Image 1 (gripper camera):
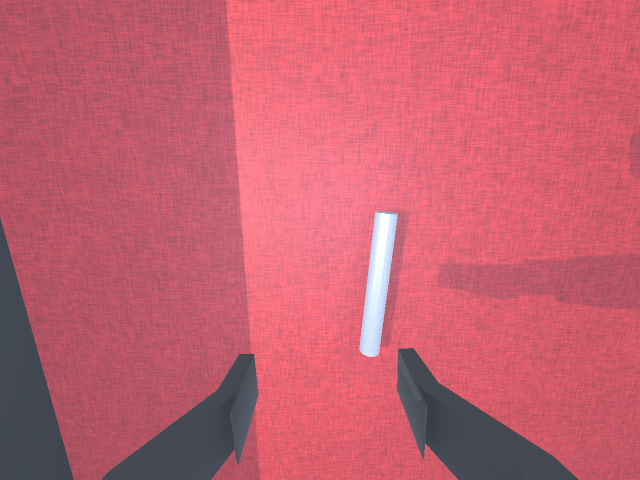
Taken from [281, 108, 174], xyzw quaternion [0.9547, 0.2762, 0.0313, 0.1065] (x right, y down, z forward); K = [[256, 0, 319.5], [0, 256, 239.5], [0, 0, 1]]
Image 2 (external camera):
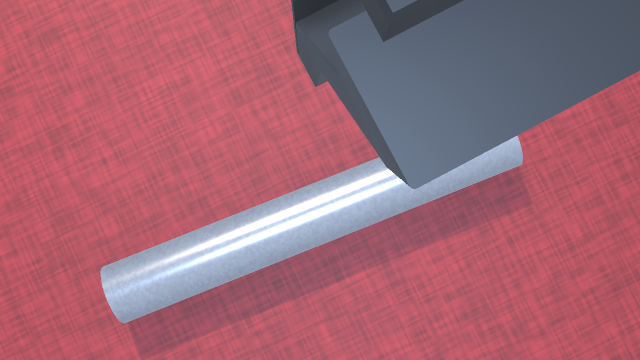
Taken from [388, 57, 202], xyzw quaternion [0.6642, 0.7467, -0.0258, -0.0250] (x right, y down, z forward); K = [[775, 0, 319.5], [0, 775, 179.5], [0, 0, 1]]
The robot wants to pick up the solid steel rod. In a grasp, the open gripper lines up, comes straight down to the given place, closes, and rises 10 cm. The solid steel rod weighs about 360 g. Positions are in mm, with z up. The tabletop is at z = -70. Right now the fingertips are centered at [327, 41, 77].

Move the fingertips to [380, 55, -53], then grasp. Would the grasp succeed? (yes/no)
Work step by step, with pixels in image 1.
Open fingertips: [345, 289] and [410, 286]
Their height above the table: 17 mm
Way in: clear.
The fingers overlap it by 3 mm from their tips.
They meet a corner or a slope.
That's too steep for friction to hold.
Answer: no

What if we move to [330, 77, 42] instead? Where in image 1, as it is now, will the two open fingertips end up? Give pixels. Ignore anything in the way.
[309, 281] and [422, 277]

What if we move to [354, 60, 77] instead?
[332, 370] and [472, 365]

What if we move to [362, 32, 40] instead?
[315, 365] and [417, 362]

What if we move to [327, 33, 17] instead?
[272, 317] and [363, 314]
